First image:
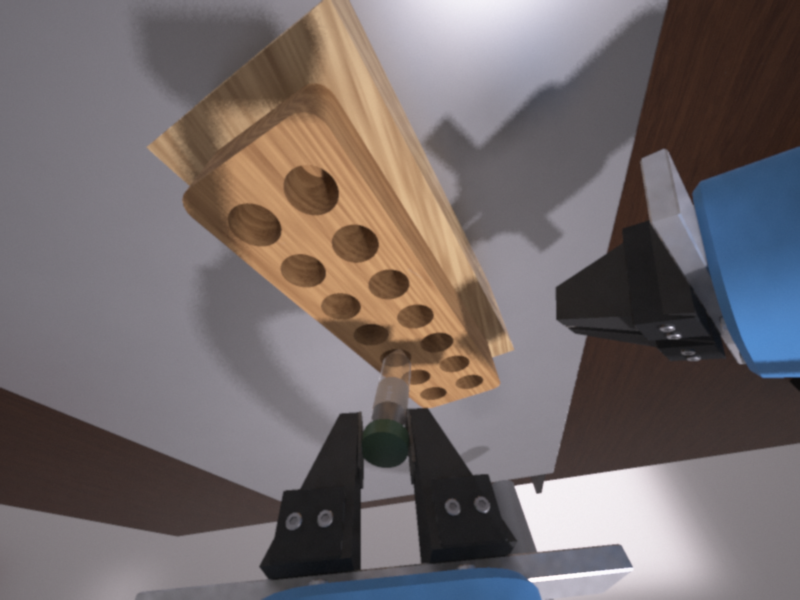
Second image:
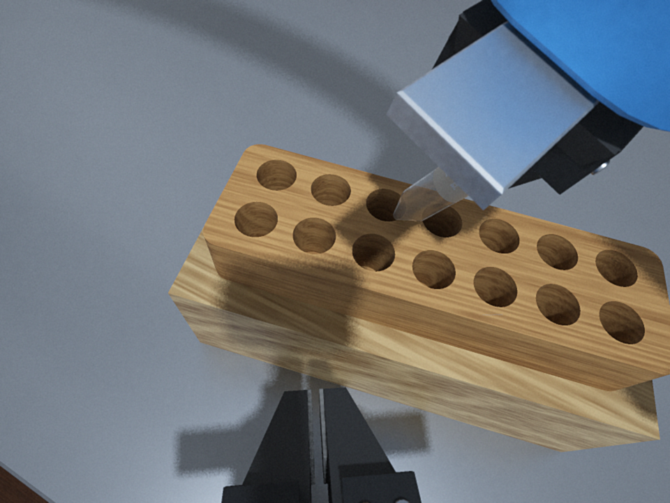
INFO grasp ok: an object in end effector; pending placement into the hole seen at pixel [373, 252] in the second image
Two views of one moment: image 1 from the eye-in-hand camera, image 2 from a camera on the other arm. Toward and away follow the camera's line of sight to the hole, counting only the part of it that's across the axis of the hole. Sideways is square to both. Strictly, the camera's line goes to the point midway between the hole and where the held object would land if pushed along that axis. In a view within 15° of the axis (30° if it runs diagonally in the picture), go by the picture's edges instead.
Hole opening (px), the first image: (436, 342)
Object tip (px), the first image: (398, 351)
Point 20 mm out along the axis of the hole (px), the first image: (442, 375)
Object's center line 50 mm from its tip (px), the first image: (388, 417)
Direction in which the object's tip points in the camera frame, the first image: [0.08, -0.39, 0.92]
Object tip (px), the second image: (396, 216)
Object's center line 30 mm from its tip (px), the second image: (443, 187)
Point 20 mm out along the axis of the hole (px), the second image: (382, 225)
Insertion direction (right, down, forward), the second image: [-0.09, 0.50, 0.86]
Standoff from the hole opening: 1 mm
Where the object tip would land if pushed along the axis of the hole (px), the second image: (396, 217)
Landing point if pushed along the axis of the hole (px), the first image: (398, 350)
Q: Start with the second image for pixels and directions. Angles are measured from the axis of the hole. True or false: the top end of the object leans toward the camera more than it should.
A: True
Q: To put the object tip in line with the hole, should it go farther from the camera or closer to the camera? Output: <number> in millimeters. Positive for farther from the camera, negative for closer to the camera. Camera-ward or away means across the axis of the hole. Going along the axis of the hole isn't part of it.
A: -21
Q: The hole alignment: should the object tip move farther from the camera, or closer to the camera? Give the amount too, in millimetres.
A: Closer, 21 mm
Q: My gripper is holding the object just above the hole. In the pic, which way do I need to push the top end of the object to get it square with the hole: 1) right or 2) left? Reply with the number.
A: 2
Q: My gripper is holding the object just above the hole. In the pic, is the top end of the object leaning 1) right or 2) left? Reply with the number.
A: 1
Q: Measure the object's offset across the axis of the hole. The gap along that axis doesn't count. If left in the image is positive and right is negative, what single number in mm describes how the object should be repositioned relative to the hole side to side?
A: +4 mm
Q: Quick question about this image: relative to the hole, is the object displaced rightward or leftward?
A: It's displaced rightward.
